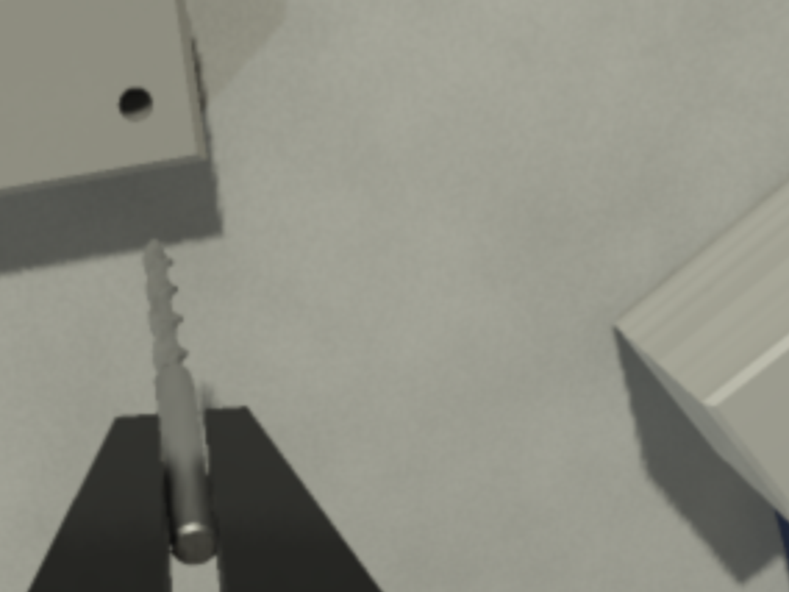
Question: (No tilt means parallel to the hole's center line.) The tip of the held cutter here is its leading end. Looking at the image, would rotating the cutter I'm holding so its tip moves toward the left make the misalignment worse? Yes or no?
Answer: No
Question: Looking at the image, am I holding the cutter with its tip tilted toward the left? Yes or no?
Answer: No
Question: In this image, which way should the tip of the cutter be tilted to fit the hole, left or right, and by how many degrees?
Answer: Left, 3 degrees
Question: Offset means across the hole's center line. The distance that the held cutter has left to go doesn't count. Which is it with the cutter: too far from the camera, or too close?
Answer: Too far from the camera, 10.5 mm.
